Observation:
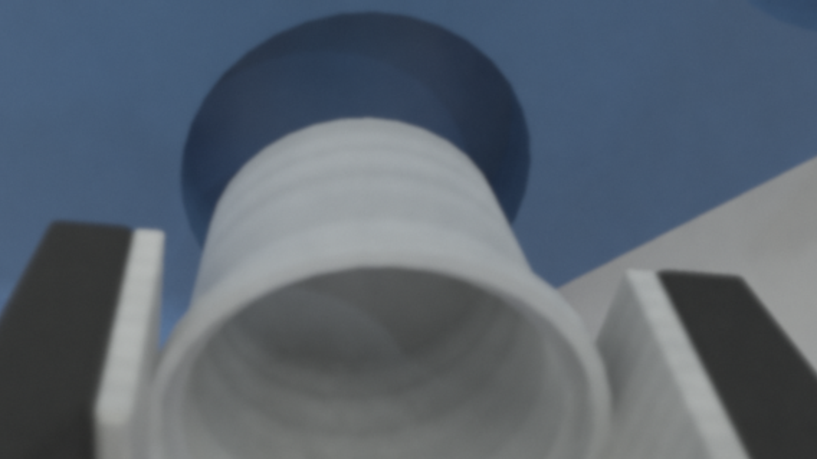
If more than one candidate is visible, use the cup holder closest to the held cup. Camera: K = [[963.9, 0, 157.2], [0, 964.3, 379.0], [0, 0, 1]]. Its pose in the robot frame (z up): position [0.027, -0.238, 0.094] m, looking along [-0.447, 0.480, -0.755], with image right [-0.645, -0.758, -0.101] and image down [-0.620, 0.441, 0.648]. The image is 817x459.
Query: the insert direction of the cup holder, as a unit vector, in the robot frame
[0.00, 0.00, -1.00]

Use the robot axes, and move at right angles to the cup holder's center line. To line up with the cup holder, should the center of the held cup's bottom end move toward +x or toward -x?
+x

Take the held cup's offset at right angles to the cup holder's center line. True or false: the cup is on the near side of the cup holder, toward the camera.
False

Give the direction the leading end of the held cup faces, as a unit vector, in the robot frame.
[0.00, 0.00, -1.00]

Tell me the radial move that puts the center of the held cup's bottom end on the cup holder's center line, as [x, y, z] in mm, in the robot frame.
[2.1, -1.8, 0.0]
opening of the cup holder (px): (350, 183)
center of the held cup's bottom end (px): (350, 252)
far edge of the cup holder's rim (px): (363, 319)
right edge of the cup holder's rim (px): (530, 159)
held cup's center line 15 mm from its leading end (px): (360, 357)
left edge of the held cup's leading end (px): (210, 269)
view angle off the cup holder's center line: 29°
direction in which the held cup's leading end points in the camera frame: [0.10, -0.65, 0.76]
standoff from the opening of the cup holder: 8 mm
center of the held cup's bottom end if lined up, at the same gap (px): (354, 225)
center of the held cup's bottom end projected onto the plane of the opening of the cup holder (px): (346, 209)
